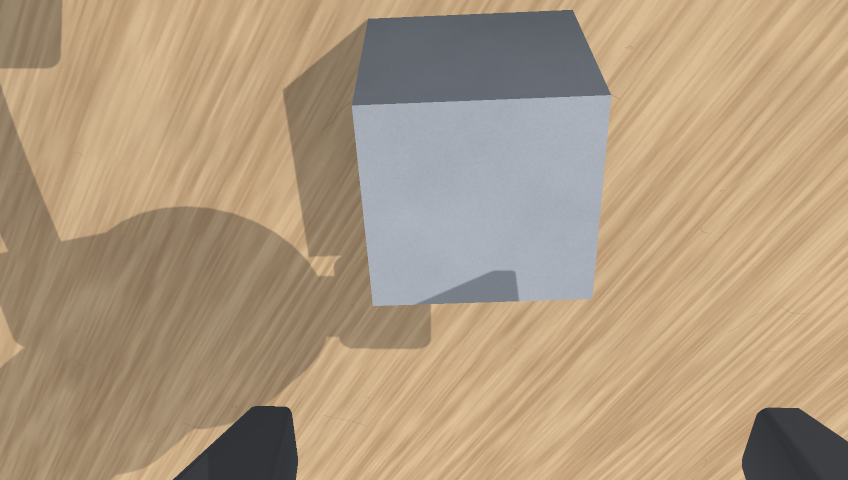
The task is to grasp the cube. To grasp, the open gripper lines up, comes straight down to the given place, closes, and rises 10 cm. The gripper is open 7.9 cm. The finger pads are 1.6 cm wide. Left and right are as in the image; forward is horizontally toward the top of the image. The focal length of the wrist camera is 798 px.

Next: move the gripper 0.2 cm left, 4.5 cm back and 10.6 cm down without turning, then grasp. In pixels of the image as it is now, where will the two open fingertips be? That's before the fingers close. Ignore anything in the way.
(348, 274) and (599, 274)

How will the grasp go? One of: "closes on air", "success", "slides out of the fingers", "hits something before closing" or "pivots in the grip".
success

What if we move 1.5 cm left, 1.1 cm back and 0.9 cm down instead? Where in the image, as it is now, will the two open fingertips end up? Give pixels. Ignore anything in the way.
(228, 435) and (642, 437)
